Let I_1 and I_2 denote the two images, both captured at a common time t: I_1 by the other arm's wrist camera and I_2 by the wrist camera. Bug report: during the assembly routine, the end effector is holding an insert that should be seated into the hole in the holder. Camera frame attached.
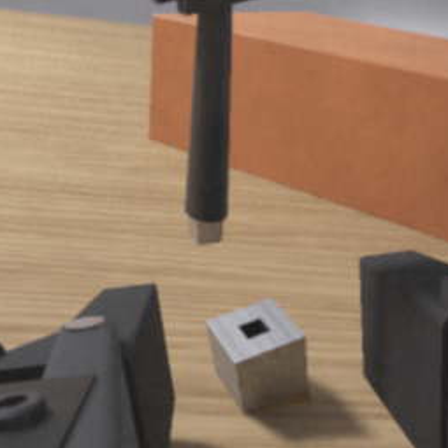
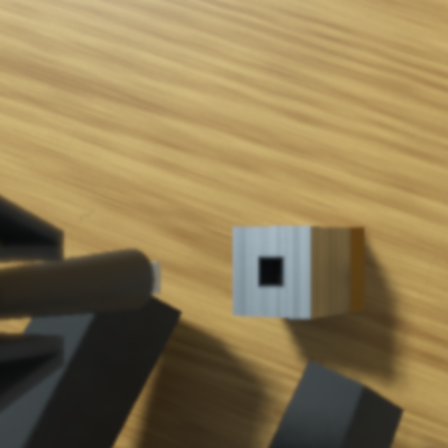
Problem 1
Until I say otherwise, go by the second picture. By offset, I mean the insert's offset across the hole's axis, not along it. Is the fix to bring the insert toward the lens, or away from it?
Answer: Toward the lens, 7 mm.

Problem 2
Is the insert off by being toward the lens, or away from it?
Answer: Away from the lens, 7 mm.

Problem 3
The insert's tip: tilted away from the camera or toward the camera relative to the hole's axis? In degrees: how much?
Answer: away, 12°

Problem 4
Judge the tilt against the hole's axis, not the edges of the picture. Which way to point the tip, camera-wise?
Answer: Toward the camera.

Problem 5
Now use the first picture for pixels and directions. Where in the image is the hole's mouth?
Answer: [254, 328]

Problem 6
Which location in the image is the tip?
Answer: [204, 239]

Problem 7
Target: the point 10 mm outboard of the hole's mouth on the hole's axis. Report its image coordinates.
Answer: [248, 287]

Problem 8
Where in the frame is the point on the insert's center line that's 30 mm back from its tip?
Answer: [213, 40]

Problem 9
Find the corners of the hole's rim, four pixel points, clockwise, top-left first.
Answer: [238, 326], [259, 318], [270, 330], [248, 339]

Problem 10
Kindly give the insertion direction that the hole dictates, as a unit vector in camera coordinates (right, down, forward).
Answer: [0.14, 0.73, 0.67]

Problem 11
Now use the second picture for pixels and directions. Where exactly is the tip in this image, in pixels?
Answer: [148, 277]

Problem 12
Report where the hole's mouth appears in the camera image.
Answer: [271, 271]

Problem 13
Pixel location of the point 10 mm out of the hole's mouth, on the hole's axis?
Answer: [236, 274]

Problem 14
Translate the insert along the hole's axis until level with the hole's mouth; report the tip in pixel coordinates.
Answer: [236, 271]

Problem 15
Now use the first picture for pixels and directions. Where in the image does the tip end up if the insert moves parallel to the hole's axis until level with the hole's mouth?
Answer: [222, 340]

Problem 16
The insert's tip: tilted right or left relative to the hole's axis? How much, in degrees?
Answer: left, 11°

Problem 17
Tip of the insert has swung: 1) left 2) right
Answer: 1

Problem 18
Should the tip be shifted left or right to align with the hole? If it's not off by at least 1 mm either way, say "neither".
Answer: right

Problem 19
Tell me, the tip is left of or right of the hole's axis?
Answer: left
